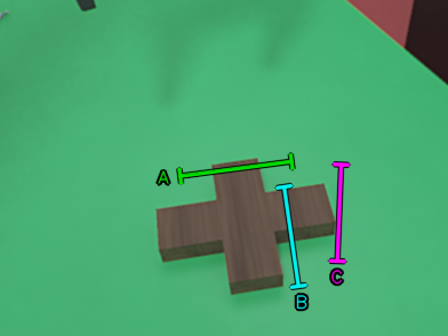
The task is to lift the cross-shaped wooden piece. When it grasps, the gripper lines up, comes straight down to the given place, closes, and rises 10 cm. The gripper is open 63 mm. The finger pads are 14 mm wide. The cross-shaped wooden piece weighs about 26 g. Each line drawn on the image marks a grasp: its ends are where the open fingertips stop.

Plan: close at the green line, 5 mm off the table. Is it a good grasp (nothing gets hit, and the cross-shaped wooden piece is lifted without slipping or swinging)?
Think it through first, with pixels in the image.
Open fingertips: [180, 176] and [291, 161]
Way in: clear.
The fingers overlap it by 7 mm from their tips.
Width at the pads: 25 mm
Once gripped, the pads press on it head-on.
Weight: about 26 g
Center of mass: [245, 222], 36 mm horizontally from the middle of where it's gripped
The pads can hold that.
Answer: Yes.
